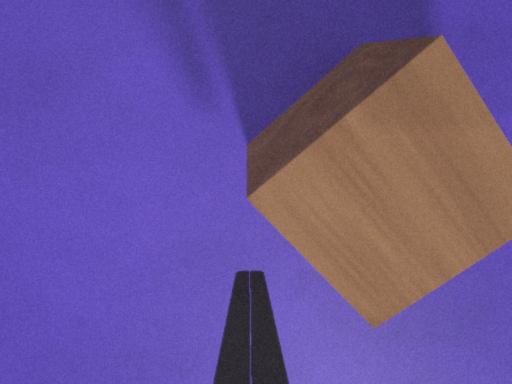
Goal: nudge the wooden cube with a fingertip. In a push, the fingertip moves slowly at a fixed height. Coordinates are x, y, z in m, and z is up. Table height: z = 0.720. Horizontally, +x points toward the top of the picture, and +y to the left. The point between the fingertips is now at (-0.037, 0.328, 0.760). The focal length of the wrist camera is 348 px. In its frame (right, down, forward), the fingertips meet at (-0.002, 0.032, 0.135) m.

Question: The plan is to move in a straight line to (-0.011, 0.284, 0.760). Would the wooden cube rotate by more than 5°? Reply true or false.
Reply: true

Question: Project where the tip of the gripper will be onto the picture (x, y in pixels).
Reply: (370, 214)

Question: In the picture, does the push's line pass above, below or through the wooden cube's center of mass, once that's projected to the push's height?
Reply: Below it
